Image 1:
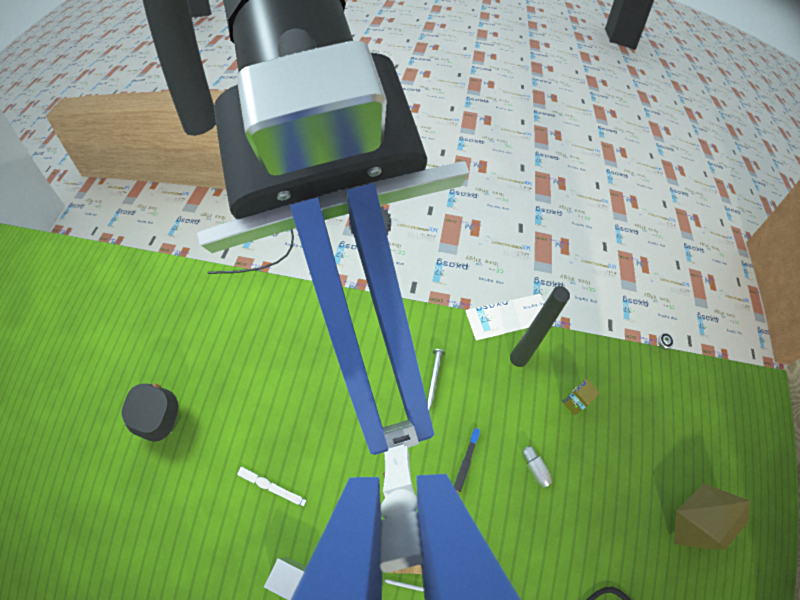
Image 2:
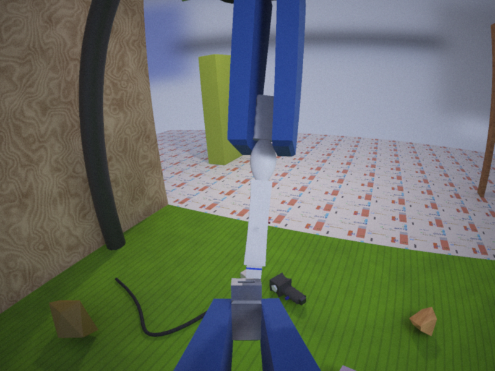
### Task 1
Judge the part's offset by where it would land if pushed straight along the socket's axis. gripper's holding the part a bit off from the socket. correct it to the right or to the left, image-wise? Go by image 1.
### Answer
to the right

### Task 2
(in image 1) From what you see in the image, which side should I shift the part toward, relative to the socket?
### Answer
The right

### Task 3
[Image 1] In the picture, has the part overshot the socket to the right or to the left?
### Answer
It has overshot to the left.

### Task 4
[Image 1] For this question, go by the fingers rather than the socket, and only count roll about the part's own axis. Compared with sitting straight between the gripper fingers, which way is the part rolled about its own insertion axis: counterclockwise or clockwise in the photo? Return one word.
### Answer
counterclockwise

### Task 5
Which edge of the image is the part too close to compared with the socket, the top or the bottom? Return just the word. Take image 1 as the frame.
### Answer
bottom

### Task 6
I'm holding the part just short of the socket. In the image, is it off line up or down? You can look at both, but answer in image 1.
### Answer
down

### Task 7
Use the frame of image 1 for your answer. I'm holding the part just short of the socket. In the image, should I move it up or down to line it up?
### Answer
up

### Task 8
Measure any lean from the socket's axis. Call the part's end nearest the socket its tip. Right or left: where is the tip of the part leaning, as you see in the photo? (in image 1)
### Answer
right

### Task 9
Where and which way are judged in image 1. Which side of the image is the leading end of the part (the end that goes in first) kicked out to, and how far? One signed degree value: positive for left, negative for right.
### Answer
-2°

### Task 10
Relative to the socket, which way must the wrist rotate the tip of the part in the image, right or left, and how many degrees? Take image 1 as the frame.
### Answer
Left, 2 degrees

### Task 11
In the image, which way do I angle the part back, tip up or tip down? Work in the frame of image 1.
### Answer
Tip down
